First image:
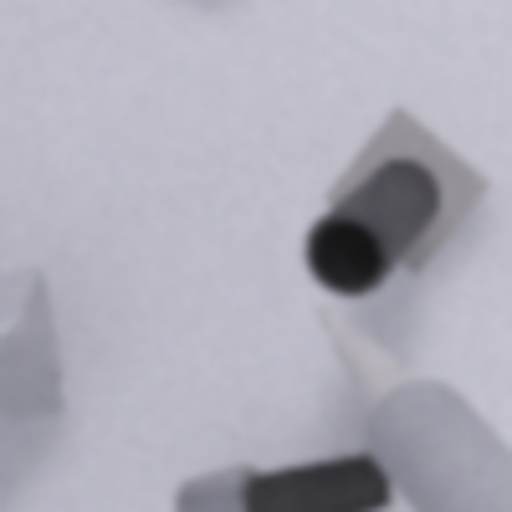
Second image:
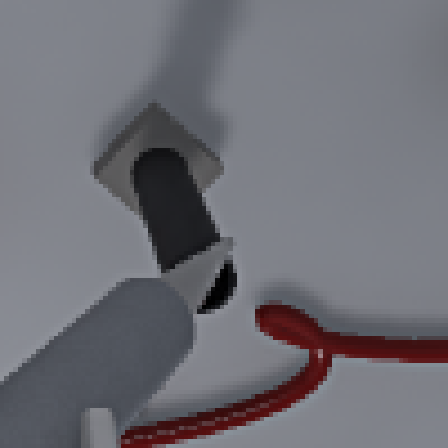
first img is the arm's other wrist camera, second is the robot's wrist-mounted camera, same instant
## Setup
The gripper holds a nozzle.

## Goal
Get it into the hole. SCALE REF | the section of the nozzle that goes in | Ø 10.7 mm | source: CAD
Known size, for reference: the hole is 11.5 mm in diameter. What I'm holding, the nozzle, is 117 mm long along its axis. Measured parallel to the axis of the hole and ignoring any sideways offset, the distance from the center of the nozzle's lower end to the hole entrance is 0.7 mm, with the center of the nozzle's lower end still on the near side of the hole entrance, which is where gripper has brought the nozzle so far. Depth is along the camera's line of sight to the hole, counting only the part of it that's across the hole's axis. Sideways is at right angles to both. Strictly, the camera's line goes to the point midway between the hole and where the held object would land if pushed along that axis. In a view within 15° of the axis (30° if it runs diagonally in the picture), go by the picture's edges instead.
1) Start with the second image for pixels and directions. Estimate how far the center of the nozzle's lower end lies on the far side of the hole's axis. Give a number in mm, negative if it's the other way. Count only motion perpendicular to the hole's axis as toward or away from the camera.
-6.1

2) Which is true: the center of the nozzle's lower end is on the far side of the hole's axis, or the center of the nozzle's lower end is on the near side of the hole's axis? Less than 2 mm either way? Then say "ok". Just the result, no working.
near side

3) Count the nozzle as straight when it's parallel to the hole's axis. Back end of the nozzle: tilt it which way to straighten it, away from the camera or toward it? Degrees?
Away from the camera, 20°

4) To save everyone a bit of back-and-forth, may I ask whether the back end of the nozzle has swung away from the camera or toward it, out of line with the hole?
Toward

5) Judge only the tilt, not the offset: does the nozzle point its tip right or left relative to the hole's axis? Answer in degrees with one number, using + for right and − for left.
21

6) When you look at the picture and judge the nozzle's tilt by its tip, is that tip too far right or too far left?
The tip is too far right.
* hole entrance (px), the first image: [346, 255]
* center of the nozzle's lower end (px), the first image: [322, 309]
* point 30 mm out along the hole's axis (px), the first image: [304, 299]
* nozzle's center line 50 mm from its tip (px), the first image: [425, 435]
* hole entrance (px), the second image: [201, 282]
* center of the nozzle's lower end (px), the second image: [229, 242]
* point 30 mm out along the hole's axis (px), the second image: [234, 367]
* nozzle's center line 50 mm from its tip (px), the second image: [141, 330]
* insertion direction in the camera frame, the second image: [-0.02, -0.28, 0.96]
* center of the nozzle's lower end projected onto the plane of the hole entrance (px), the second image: [228, 241]
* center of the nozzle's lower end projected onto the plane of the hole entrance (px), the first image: [323, 308]

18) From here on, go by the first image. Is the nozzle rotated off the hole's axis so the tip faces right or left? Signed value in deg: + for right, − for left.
-27

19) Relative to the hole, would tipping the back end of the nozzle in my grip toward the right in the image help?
No
